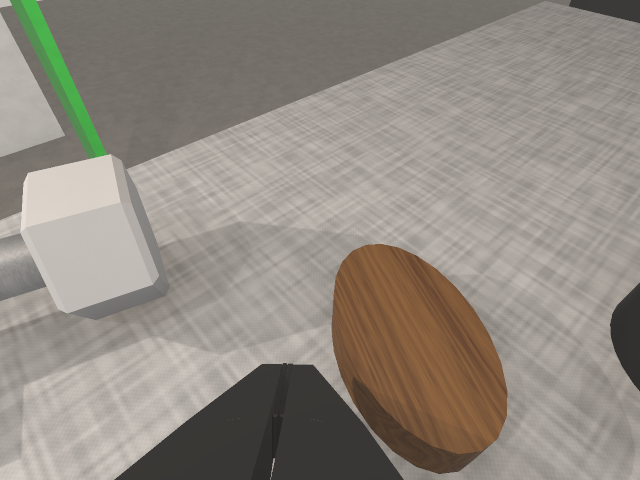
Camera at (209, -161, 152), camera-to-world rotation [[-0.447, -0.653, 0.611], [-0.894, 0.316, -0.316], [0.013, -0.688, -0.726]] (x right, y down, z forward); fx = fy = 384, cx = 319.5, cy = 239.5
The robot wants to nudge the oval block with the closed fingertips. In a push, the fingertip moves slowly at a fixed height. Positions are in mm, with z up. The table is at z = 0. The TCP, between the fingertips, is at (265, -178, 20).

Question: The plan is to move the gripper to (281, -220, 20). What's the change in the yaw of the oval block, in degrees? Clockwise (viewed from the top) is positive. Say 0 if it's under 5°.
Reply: 19
